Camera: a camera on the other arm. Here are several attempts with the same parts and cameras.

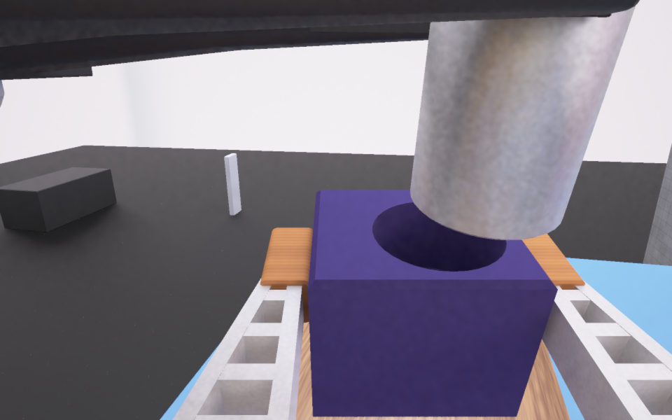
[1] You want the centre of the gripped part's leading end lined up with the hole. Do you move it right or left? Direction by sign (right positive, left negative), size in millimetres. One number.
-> -7.3
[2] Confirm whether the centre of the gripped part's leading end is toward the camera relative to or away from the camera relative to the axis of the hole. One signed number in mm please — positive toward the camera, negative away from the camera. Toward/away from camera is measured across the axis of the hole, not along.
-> 16.4
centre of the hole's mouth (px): [437, 231]

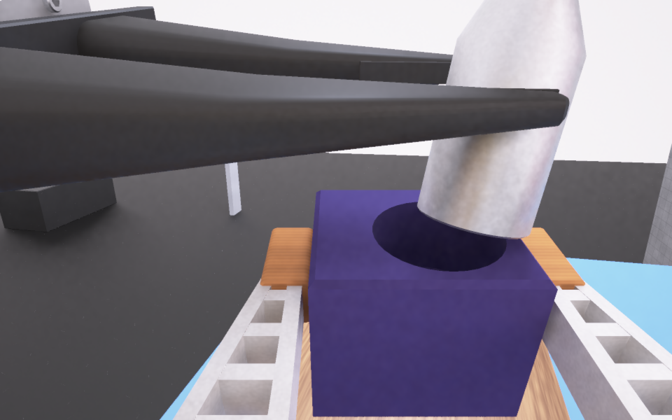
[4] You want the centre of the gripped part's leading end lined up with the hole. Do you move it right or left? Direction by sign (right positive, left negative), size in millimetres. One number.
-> -6.6
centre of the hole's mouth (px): [437, 231]

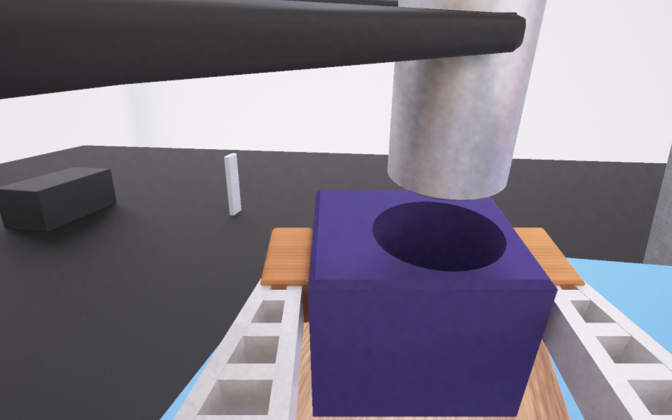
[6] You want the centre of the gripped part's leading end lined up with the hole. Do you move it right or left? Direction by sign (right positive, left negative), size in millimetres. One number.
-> 0.0
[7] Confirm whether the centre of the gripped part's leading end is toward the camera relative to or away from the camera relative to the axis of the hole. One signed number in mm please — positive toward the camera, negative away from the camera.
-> 0.0
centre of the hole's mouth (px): [437, 231]

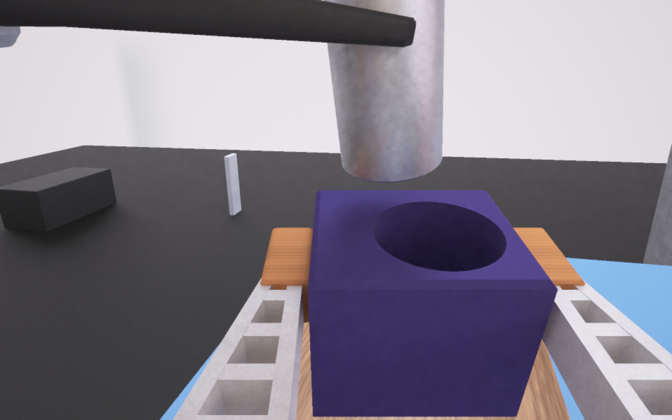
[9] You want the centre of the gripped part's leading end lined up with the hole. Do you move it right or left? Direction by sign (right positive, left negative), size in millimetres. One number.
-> 12.2
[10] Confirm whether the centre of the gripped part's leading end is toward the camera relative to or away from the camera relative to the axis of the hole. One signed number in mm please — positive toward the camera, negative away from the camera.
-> -12.9
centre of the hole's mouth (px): [437, 231]

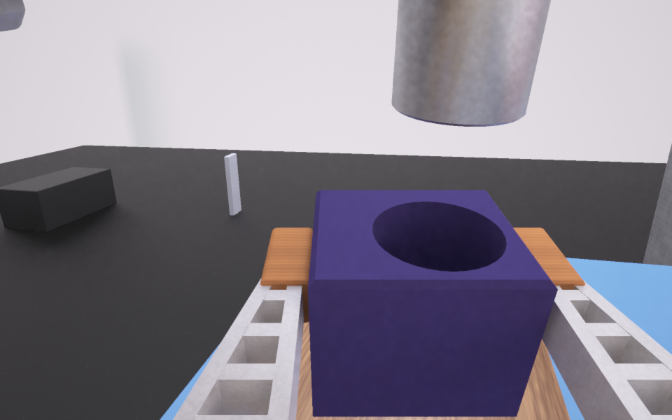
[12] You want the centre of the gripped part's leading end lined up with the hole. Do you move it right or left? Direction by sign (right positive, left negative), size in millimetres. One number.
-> -0.3
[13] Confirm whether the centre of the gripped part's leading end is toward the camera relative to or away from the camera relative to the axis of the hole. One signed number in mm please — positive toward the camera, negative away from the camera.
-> 2.2
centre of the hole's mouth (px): [437, 231]

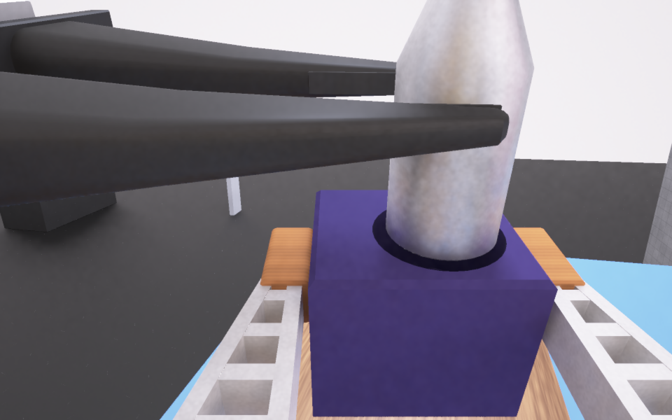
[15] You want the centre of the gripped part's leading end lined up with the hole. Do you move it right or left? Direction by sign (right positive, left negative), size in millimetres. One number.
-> -0.4
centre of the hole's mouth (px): [437, 231]

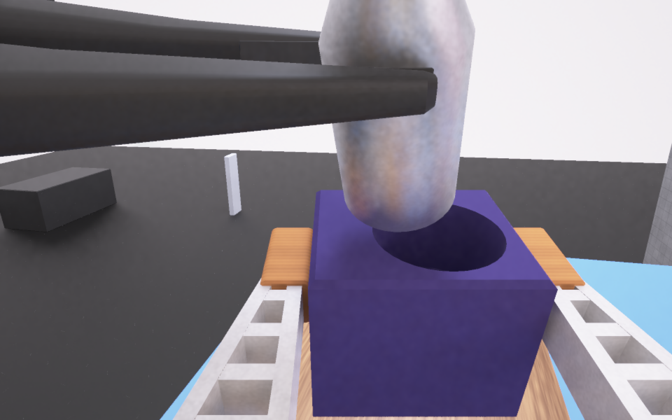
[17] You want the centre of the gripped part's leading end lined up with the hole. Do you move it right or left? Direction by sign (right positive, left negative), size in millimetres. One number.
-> 9.4
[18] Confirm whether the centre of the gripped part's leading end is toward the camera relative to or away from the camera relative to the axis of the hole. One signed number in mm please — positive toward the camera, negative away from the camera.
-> -0.7
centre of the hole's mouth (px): [437, 231]

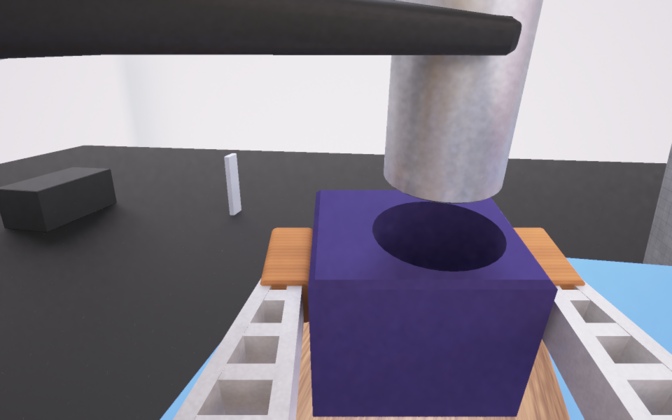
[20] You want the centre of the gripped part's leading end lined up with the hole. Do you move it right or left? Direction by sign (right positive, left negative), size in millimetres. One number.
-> 0.8
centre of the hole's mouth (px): [437, 231]
